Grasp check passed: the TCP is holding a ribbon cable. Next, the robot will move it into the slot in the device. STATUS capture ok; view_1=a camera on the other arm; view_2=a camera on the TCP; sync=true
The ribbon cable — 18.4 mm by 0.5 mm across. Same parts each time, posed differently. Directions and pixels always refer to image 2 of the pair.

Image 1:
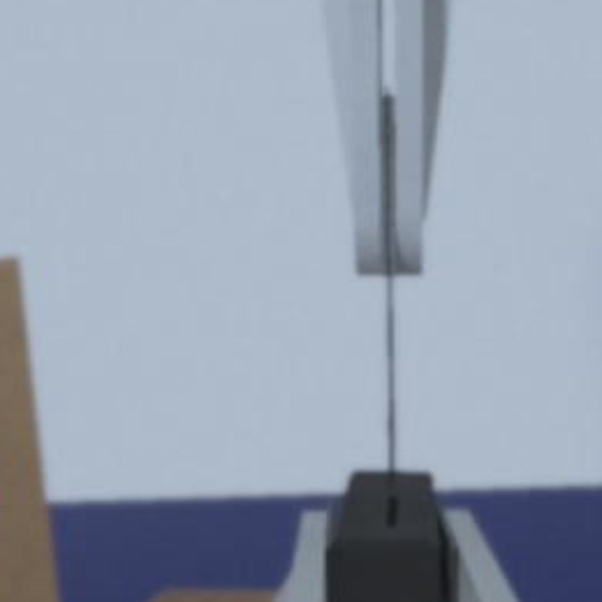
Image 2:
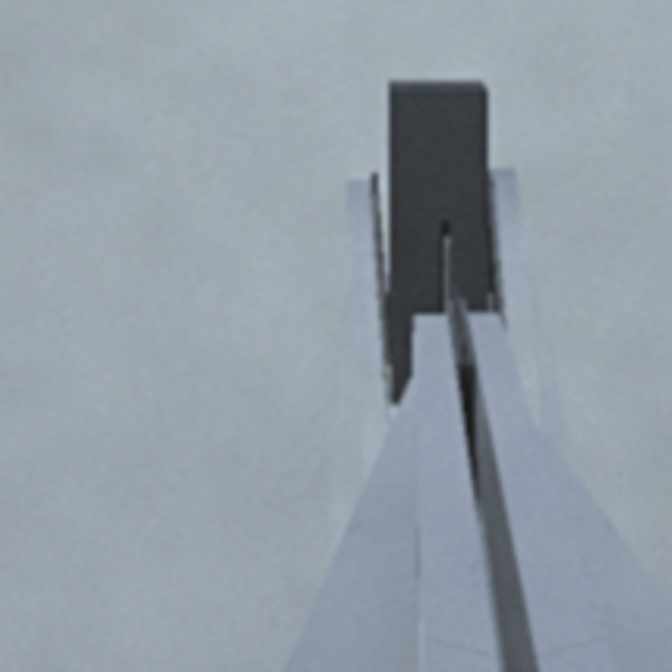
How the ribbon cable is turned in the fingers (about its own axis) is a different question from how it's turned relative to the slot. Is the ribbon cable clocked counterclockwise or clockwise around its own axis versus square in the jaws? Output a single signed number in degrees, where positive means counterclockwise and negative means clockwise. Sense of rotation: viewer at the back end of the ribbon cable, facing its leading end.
0
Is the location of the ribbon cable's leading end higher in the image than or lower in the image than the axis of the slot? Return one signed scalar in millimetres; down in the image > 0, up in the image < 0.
0.0
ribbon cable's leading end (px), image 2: (446, 296)
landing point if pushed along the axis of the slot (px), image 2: (445, 287)

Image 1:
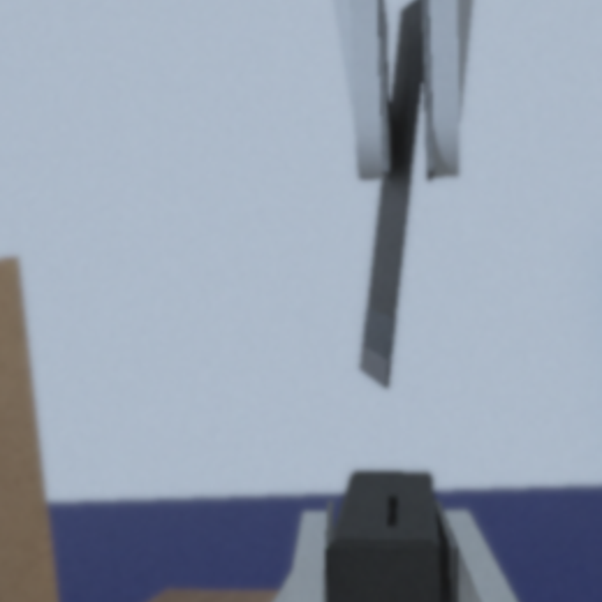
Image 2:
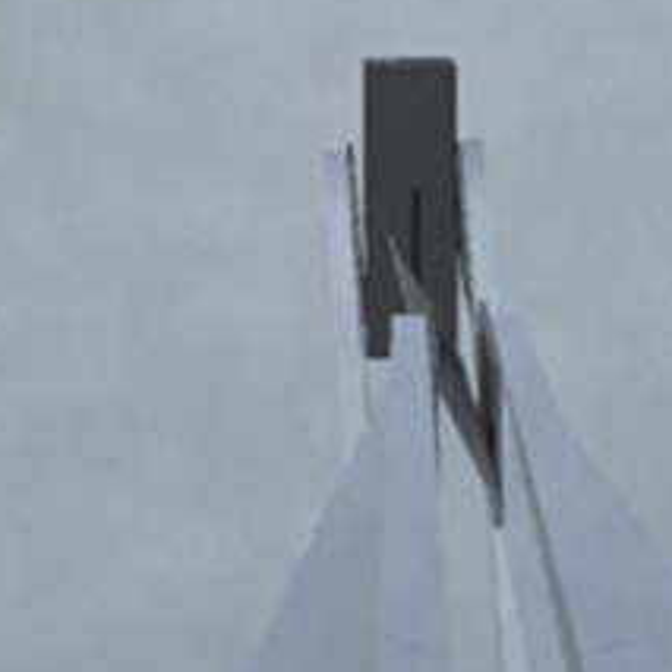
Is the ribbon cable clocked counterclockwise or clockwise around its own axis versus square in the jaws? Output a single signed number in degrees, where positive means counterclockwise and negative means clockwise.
15
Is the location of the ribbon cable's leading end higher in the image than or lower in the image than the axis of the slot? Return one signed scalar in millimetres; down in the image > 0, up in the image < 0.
1.1
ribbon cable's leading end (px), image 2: (402, 291)
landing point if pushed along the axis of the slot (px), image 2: (399, 258)

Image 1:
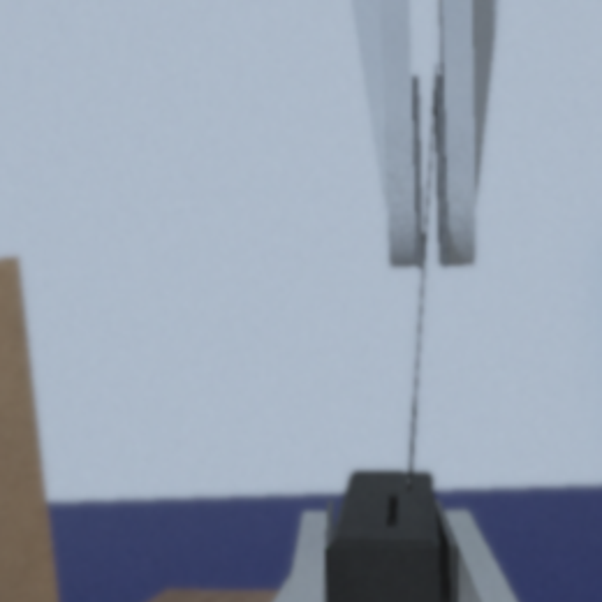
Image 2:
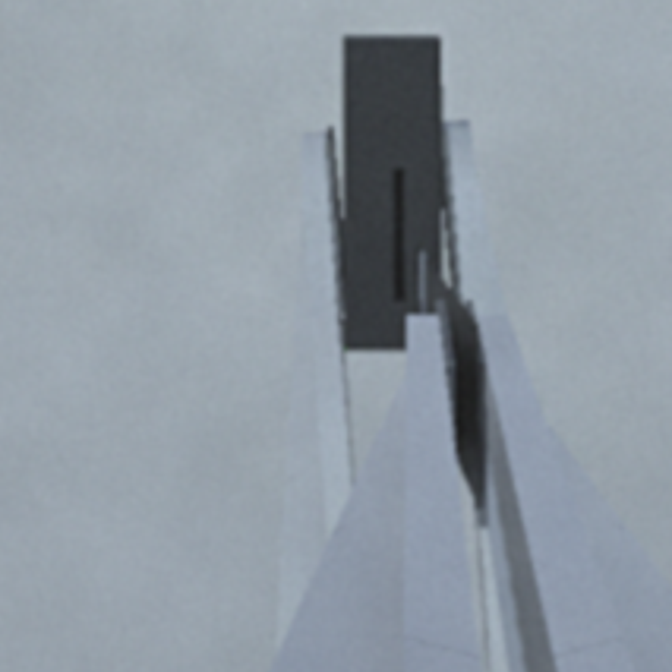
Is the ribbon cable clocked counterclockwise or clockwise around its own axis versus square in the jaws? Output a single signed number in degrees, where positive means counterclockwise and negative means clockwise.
0
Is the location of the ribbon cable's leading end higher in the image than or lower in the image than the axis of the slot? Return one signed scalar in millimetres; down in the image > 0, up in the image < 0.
9.8
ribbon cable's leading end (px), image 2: (419, 312)
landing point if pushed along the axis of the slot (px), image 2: (418, 302)

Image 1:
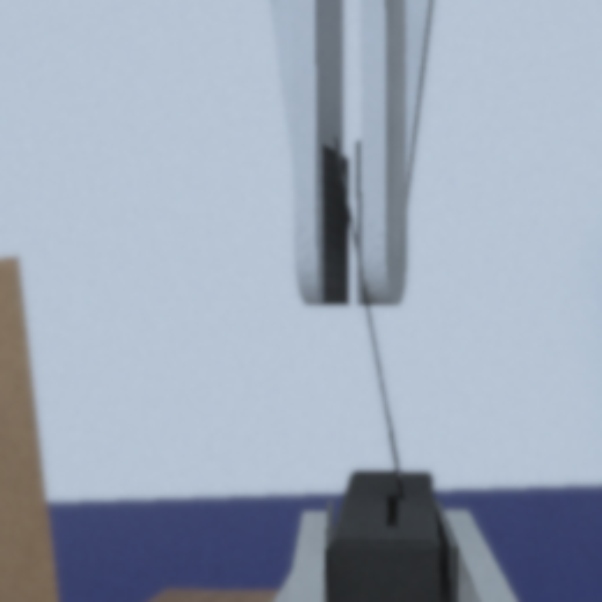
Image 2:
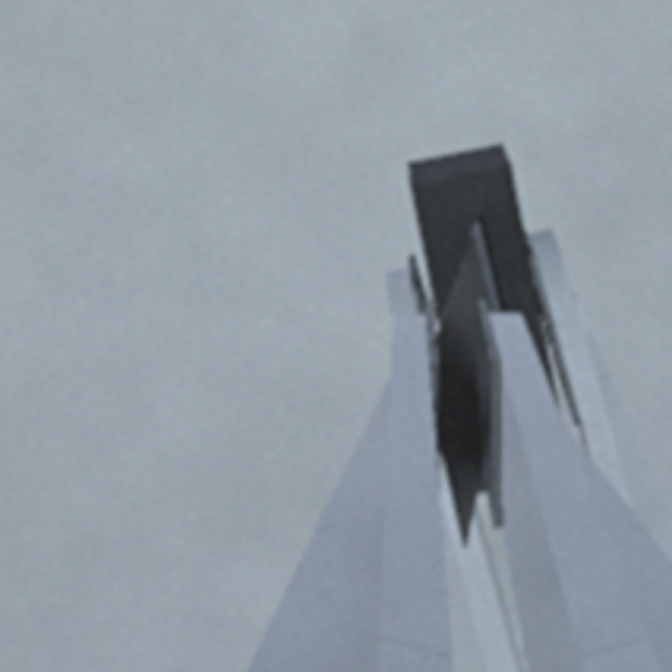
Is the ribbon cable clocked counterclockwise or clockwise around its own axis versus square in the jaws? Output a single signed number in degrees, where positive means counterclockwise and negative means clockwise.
13
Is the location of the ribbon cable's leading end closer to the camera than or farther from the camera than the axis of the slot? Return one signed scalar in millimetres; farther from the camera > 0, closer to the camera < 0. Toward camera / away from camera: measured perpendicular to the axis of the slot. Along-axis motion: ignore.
-13.5
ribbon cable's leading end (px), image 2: (495, 277)
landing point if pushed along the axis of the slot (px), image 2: (495, 277)
